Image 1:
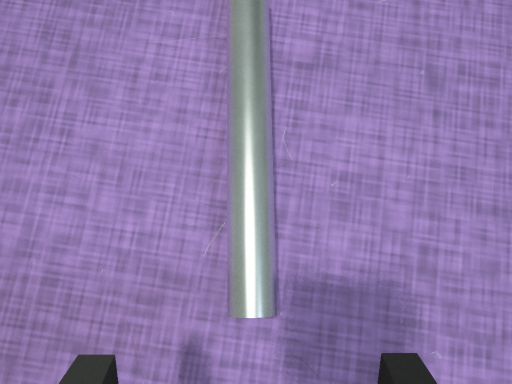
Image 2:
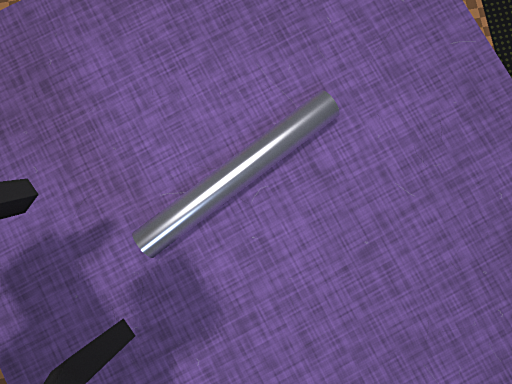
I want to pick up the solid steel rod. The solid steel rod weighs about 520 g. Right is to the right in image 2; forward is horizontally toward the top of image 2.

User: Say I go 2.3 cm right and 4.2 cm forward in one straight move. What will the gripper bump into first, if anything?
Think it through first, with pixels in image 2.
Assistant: Path of the gripper's tip: (72, 263) to (123, 177)
Height above the table: 8.6 cm to 8.6 cm
Nothing is in the way.
Answer: Nothing
